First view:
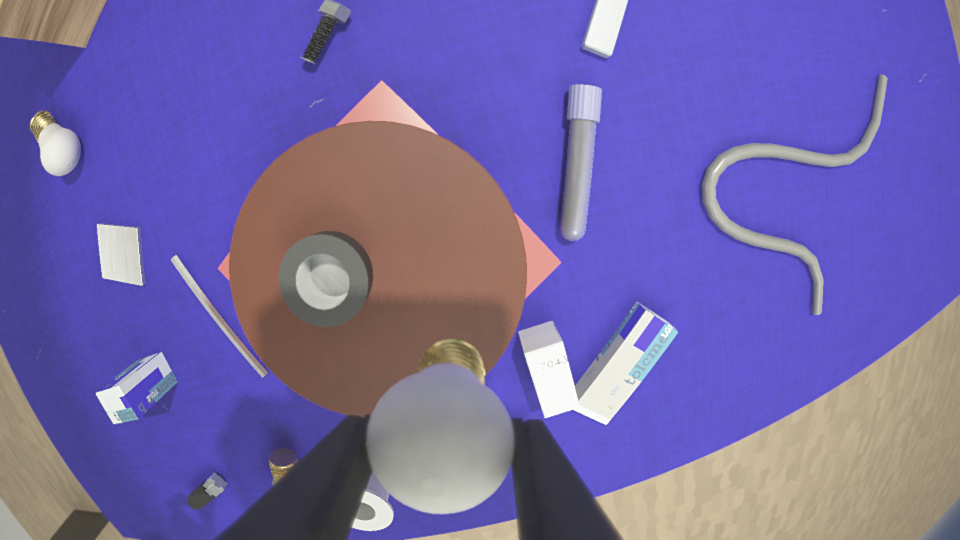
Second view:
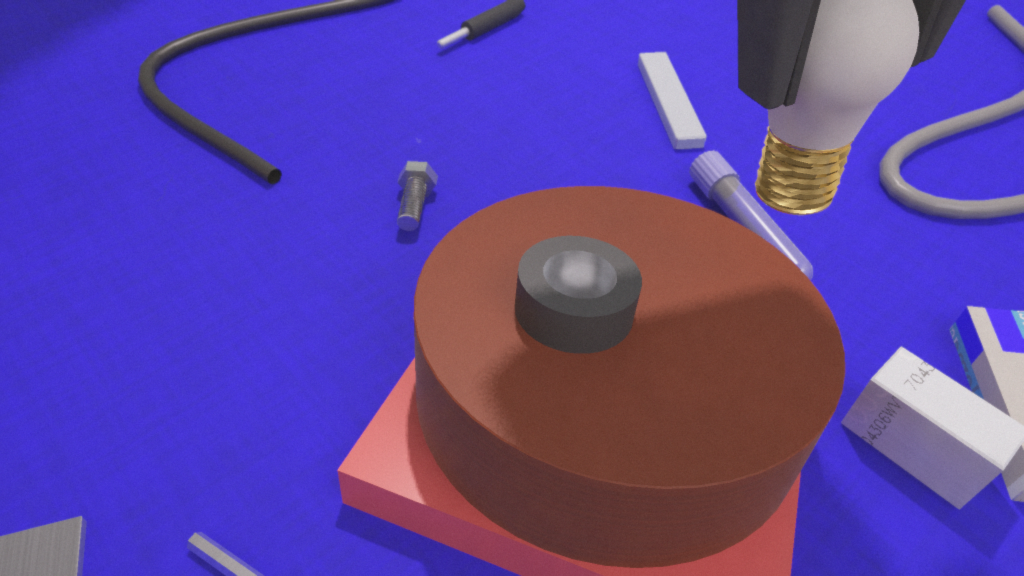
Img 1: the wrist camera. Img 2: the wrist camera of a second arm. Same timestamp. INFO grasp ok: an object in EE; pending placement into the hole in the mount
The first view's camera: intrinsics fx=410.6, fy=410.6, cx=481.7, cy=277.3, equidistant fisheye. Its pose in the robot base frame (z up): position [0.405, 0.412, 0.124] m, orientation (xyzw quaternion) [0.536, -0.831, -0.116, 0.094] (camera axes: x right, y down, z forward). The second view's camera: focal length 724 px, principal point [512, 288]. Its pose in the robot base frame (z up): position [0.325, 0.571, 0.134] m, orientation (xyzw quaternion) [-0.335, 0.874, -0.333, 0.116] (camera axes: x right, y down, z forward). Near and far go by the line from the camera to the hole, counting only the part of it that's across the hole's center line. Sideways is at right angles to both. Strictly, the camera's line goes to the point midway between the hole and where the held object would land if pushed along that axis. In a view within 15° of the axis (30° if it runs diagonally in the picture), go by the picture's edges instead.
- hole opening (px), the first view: [322, 282]
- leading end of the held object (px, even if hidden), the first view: [452, 366]
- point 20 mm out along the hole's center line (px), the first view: [304, 297]
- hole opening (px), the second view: [580, 273]
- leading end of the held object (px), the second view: [793, 193]
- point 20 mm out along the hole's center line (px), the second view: [591, 205]
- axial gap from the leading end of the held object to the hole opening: 0.0265 m
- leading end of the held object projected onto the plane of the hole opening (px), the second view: [757, 283]
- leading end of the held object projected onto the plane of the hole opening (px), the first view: [447, 333]
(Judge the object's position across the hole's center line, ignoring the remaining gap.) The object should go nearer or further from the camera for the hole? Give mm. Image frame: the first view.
Nearer, 1.3 mm.
